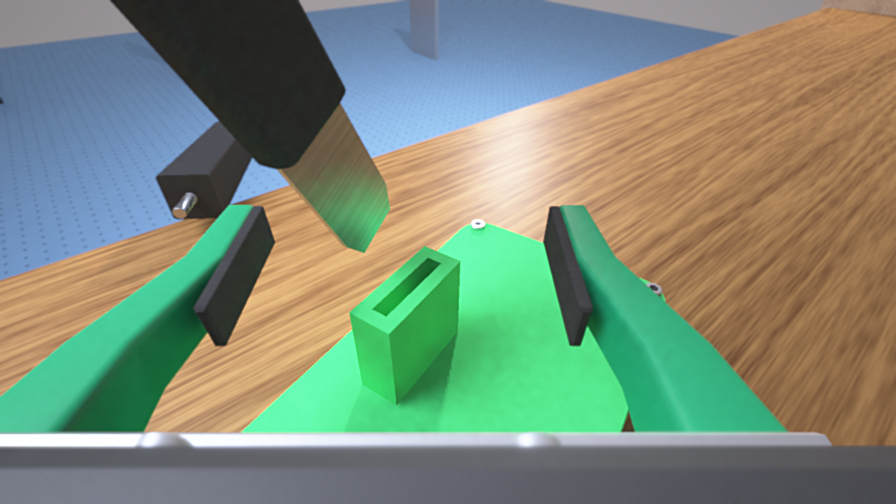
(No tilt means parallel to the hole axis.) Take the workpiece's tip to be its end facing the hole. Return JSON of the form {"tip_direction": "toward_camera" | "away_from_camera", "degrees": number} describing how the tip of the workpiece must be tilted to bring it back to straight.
{"tip_direction": "toward_camera", "degrees": 19}

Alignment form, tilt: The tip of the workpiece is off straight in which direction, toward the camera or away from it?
The tip is off straight by 19° away from the camera.

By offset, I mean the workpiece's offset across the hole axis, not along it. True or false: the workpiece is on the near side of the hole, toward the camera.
False

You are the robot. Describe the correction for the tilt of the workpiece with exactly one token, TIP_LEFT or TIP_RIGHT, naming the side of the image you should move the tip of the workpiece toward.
TIP_LEFT

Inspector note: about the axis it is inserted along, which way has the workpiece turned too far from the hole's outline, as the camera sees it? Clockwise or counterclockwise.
counterclockwise

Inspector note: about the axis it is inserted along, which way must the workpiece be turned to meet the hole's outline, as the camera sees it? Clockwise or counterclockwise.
clockwise

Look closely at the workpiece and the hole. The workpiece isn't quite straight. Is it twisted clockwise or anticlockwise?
anticlockwise

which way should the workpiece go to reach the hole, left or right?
right
